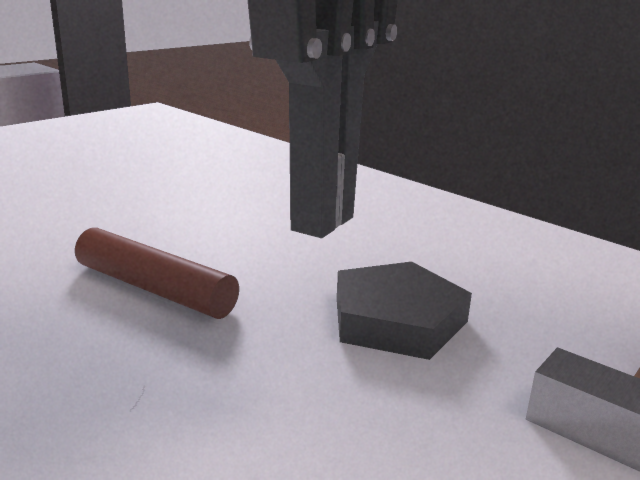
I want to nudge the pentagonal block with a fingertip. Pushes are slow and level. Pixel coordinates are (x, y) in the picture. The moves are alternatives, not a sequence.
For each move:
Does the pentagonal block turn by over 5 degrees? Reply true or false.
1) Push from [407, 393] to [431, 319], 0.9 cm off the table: true
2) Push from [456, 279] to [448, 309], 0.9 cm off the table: true
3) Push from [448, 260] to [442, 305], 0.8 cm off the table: true
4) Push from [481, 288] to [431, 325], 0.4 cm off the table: true
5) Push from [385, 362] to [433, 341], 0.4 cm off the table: true
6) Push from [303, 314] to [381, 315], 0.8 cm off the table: true
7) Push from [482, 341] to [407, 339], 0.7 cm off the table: true
